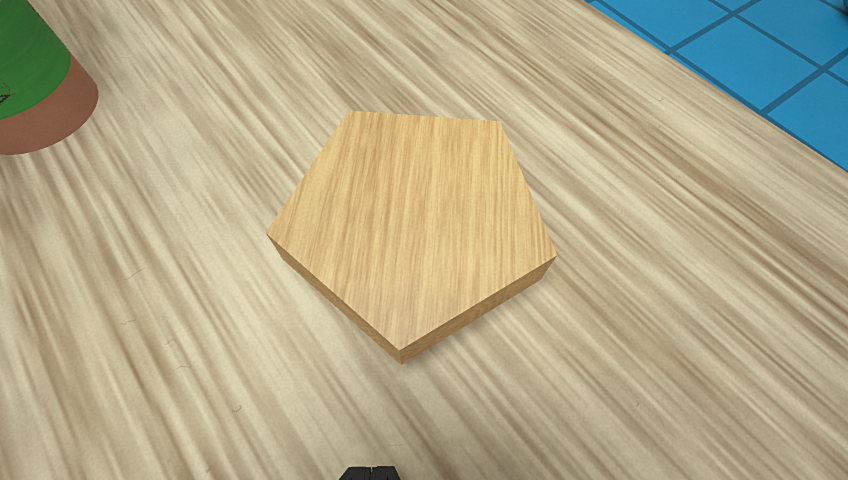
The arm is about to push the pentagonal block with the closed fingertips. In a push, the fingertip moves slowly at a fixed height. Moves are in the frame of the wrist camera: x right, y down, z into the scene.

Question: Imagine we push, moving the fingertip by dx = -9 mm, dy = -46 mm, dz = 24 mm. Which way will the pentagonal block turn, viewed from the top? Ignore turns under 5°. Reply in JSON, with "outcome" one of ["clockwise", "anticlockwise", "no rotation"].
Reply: {"outcome": "clockwise"}

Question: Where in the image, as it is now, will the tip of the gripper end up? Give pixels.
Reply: (349, 266)

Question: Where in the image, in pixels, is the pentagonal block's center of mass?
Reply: (414, 219)

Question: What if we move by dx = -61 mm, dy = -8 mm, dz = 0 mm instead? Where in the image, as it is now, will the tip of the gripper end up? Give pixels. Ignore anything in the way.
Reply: (104, 439)

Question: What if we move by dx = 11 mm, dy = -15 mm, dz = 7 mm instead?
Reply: (420, 396)
